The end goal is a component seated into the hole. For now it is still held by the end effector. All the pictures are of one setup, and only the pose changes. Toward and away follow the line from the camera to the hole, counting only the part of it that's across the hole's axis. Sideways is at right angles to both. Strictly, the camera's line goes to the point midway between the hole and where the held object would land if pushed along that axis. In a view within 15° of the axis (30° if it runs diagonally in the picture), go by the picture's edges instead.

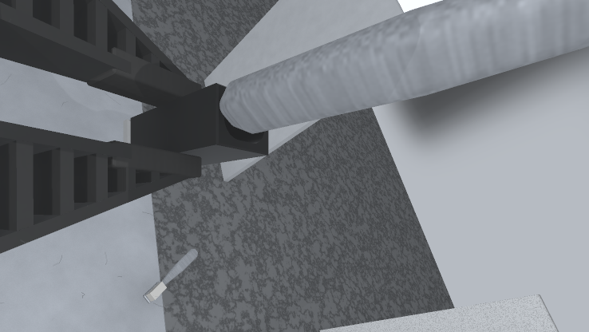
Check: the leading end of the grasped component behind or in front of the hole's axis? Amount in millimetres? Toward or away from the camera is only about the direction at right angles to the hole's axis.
In front, 4 mm
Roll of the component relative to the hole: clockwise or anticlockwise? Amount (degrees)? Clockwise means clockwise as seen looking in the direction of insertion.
Clockwise, 32 deg

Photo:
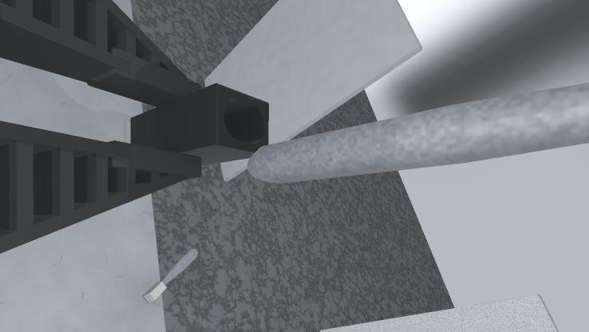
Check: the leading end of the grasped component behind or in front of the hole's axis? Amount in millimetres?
In front, 3 mm
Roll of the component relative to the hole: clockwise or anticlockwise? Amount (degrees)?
0 deg

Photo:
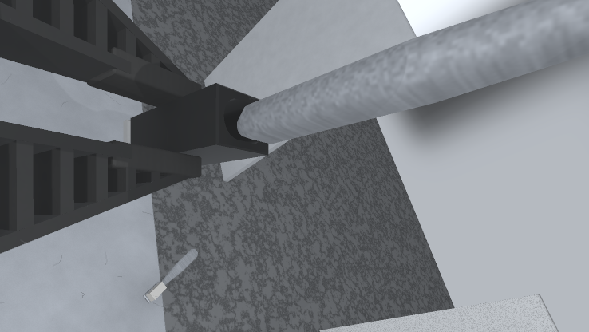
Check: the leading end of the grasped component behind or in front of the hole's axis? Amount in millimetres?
0 mm
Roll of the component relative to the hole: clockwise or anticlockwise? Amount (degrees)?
Clockwise, 5 deg

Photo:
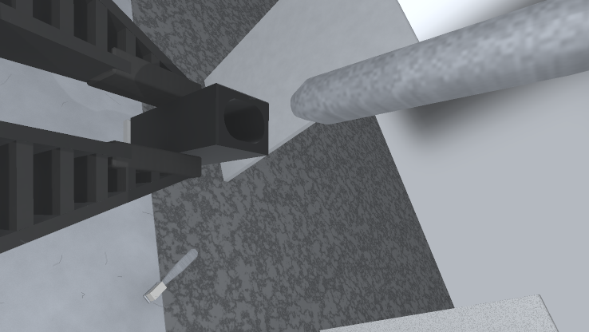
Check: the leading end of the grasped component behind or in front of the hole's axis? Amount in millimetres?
0 mm
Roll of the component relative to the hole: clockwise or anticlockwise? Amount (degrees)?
0 deg

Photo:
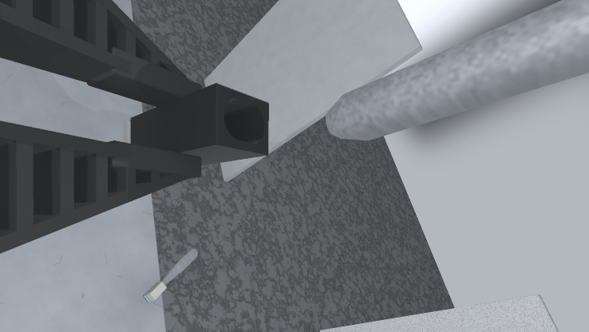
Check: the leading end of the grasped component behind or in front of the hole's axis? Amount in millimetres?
0 mm
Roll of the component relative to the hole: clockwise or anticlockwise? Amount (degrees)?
Clockwise, 2 deg

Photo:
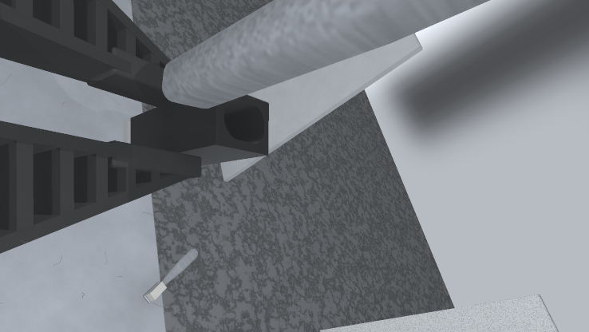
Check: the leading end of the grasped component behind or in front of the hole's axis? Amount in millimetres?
In front, 17 mm
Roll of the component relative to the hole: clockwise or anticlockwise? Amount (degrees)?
Anticlockwise, 2 deg
